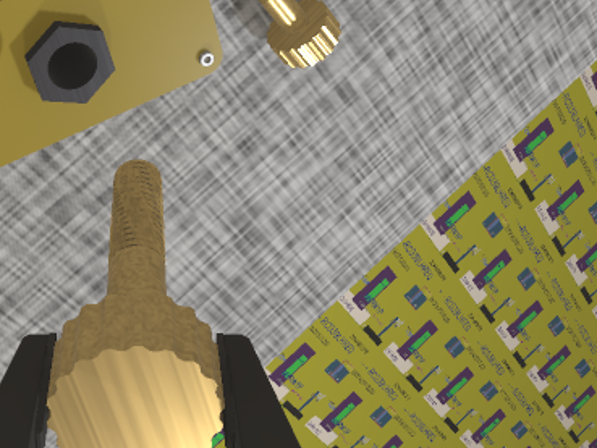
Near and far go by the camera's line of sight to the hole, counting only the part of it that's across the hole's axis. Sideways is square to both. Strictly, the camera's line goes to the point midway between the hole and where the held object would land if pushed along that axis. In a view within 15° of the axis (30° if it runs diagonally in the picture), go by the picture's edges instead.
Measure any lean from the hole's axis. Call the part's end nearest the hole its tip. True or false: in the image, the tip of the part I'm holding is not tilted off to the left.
True

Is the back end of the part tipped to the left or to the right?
left

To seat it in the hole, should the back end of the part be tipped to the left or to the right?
right

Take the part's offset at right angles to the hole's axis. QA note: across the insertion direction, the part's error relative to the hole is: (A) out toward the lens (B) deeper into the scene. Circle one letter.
B

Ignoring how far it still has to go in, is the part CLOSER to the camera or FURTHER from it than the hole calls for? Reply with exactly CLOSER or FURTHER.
FURTHER

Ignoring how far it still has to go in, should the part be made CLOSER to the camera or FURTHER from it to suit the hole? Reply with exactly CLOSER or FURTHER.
CLOSER
